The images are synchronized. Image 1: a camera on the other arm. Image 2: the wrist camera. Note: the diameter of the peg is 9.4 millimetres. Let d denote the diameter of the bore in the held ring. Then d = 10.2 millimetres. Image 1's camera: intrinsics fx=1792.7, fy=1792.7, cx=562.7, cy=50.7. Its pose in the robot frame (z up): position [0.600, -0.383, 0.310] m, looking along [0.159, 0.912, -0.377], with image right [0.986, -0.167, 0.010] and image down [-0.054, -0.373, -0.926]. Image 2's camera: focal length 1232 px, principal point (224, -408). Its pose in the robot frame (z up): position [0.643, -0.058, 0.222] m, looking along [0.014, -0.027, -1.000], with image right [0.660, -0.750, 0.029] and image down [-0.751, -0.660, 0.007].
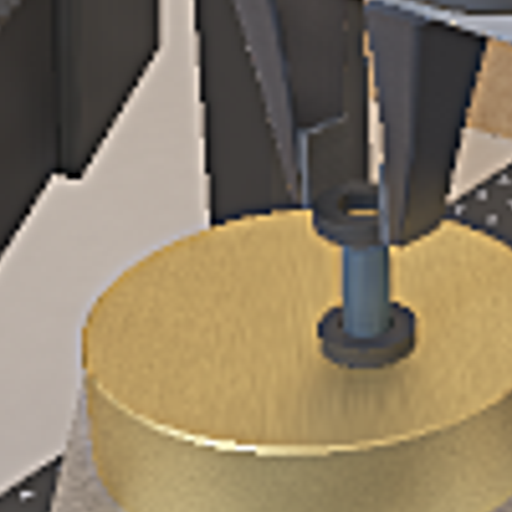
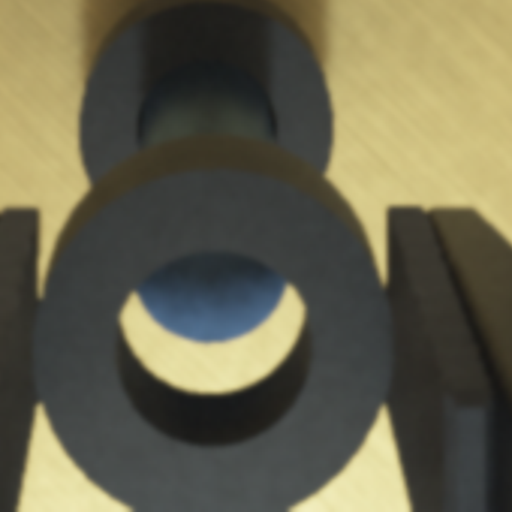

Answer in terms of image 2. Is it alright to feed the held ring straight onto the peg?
Yes. It's lined up and straight, so slide it straight on.
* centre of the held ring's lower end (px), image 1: (364, 224)
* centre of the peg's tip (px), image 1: (364, 241)
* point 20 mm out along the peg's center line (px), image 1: (361, 144)
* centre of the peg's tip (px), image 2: (211, 263)
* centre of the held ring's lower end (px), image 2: (212, 299)
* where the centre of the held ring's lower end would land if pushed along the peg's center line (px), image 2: (211, 263)
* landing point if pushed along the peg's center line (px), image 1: (364, 241)
